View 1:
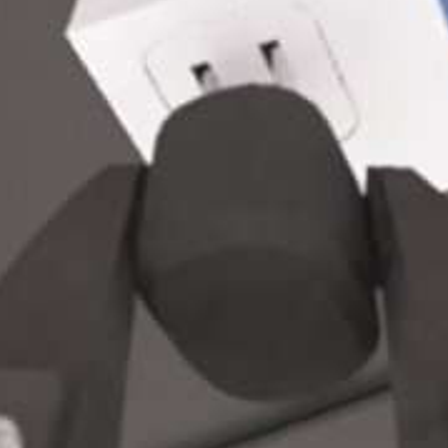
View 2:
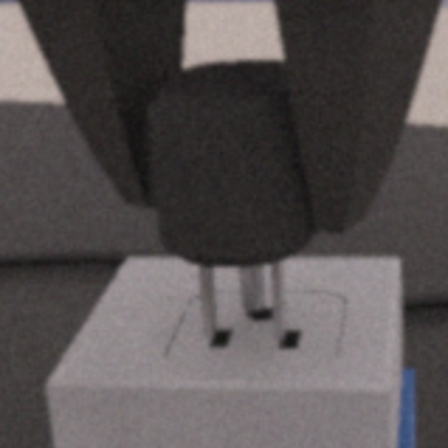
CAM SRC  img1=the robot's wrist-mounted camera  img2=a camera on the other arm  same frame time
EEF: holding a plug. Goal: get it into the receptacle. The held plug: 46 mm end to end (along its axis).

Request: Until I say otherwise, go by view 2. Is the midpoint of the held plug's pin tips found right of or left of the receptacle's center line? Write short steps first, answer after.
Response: Tip at [249, 320], receptacle at [259, 326]
Gap along the axis ≈ 1.4 mm
Pushed straight in, it lands at [250, 327]
Its miss has a component of 9.3 px left
Scale that way ≈ 5.41 px/mm
Offset = 9.3 / 5.41 = 1.7 mm
Final answer: left
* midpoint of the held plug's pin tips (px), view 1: [261, 93]
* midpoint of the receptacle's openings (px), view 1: [253, 92]
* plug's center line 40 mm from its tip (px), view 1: [259, 291]
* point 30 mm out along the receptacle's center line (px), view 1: [250, 228]
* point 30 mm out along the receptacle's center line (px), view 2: [249, 171]
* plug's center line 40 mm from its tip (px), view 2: [235, 109]
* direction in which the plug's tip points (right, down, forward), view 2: [0.07, 0.91, 0.40]
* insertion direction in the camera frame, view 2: [0.07, 0.91, 0.40]
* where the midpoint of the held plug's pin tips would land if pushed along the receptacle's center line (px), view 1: [261, 88]
